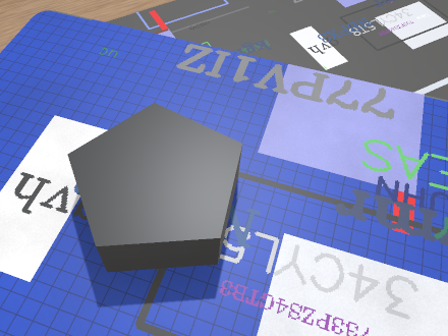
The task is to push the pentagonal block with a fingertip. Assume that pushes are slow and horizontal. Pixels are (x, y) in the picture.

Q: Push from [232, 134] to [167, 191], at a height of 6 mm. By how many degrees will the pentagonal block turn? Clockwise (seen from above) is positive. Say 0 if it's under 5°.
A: 0
